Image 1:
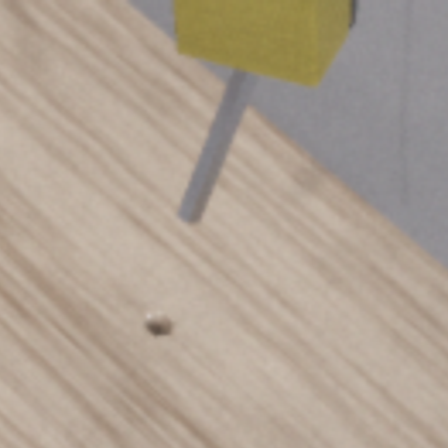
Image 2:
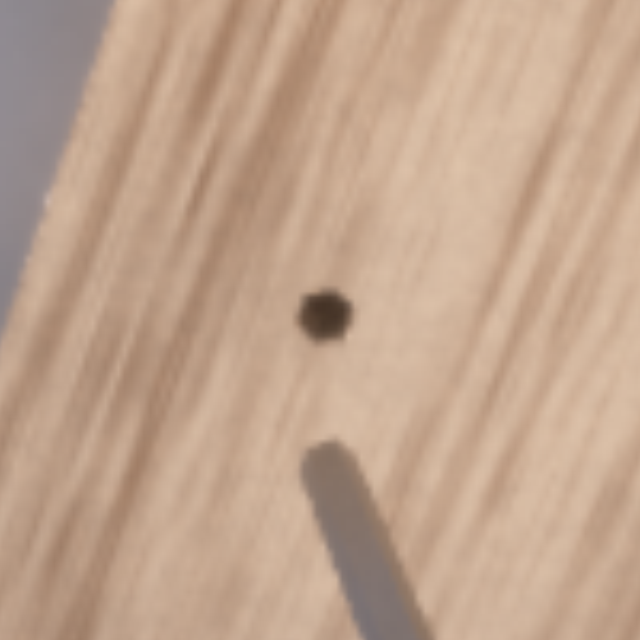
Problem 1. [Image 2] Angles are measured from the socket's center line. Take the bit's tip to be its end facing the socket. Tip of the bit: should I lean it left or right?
Right.
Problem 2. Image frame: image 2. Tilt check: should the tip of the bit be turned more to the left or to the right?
right
